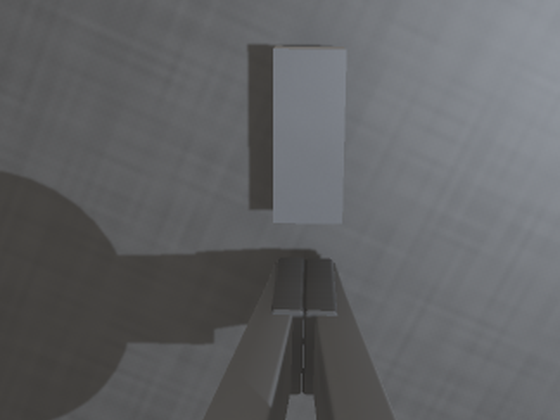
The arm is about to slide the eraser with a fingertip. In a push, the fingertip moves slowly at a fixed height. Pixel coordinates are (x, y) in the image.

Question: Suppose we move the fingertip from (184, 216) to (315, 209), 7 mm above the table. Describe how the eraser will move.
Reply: It slides, and turns counterclockwise by about 40° (seen from above).
